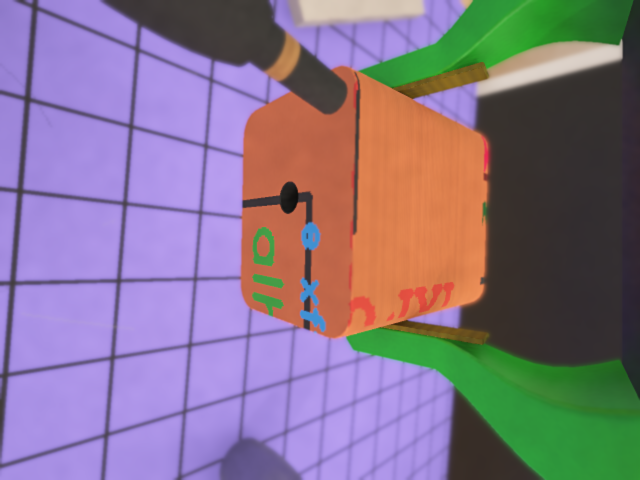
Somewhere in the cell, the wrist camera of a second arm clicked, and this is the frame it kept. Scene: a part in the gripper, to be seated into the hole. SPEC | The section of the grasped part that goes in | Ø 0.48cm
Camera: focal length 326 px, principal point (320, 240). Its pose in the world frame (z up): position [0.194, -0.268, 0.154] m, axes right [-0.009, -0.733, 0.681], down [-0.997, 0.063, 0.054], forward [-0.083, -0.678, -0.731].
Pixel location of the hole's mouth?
(288, 197)
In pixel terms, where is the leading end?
(333, 97)
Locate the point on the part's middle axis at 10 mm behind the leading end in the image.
(276, 53)
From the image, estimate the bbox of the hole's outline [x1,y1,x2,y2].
[280, 182, 297, 212]
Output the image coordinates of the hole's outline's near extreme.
(297, 201)
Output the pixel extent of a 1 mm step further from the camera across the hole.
3.3
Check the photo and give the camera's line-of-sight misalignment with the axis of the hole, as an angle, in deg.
55
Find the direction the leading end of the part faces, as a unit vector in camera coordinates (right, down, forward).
[0.66, 0.17, 0.73]
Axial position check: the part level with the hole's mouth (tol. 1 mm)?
no
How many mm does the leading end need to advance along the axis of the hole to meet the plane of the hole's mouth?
4.6 mm
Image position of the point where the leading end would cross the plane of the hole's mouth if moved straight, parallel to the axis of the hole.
(357, 107)
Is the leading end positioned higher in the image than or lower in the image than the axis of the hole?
higher
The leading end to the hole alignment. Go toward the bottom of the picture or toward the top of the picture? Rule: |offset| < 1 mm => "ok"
down
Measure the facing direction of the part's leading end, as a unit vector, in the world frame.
[-0.23, -0.97, -0.08]
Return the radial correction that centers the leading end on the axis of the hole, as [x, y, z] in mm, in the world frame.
[-12.0, 0.3, -15.9]
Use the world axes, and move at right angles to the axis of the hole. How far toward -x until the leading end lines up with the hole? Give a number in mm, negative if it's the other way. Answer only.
+12.0
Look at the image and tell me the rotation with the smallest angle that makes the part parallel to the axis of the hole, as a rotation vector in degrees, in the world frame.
[-6, 1, 10]
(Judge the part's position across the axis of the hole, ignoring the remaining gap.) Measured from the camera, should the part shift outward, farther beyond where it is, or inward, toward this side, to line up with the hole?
Outward
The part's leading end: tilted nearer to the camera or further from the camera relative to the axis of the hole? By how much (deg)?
4 degrees further
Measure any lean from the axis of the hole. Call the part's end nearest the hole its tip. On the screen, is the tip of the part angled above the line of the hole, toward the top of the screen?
No
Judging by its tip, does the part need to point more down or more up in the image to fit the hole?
up
